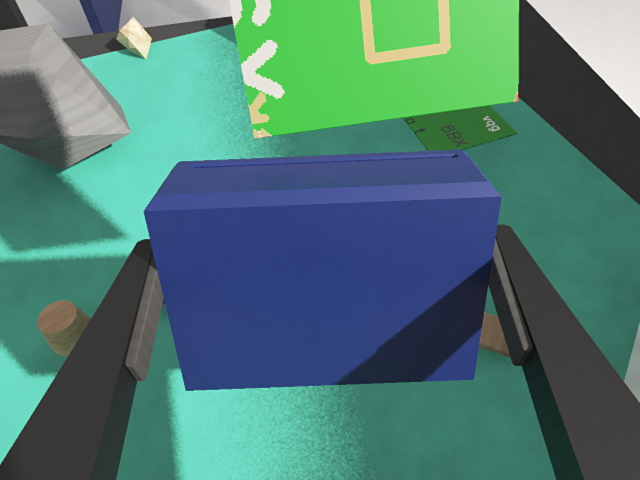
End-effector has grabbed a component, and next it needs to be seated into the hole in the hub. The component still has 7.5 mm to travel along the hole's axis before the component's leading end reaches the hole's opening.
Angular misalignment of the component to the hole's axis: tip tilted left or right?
Right
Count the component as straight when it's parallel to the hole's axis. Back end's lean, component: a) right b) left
b
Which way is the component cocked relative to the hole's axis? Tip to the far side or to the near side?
Near side
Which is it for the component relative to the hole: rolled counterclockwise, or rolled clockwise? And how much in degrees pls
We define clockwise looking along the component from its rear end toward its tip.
1° counterclockwise
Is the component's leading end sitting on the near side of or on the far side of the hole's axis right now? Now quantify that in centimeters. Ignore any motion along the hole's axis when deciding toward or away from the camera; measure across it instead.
0.27 cm to the far side
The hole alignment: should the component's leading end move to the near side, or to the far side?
Near side
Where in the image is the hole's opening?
[324, 160]
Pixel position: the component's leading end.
[385, 120]
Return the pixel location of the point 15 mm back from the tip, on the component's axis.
[378, 41]
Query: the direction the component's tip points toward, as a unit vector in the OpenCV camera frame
[0.13, 0.93, 0.35]
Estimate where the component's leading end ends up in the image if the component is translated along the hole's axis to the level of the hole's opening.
[384, 155]
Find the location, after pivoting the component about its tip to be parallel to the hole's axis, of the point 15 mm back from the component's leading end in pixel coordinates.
[387, 41]
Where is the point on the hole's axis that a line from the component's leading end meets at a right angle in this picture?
[322, 125]
